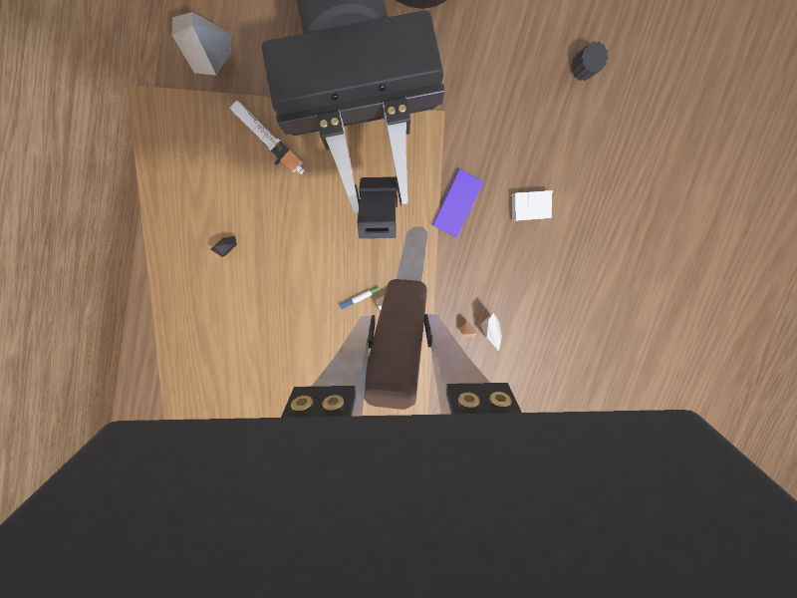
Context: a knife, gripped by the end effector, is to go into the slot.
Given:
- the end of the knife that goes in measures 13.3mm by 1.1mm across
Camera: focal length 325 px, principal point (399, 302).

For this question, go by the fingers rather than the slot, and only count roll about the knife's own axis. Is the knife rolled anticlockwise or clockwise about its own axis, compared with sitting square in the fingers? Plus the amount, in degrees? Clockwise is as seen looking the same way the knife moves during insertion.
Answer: 0 degrees
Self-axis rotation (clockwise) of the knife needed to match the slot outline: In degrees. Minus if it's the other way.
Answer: 0
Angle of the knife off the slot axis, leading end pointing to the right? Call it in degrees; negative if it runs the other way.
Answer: 8
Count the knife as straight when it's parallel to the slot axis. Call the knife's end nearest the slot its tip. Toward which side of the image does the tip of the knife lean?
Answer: Right
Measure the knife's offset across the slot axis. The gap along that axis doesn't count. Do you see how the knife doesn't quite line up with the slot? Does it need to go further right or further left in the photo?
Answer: It needs to go further left.
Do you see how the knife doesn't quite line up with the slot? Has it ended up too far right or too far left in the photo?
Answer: It's ended up too far right.
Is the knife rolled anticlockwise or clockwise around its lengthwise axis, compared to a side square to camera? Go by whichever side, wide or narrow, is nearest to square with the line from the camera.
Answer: anticlockwise
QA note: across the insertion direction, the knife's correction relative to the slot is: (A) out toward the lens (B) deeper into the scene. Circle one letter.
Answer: B
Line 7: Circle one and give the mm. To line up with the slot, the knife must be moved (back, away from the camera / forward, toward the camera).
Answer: Back, away from the camera, 4.2 mm
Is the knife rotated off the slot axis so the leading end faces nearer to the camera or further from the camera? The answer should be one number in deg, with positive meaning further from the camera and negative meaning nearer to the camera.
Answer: 6
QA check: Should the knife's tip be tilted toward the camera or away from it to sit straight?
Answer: The tip should be tilted 6° toward the camera.
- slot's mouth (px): (376, 230)
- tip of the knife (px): (418, 227)
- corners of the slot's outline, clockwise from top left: (365, 229), (387, 228), (387, 232), (365, 232)
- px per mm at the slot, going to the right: 1.5
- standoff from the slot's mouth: 3.0 mm
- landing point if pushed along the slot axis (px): (418, 224)
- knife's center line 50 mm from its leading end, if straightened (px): (423, 278)
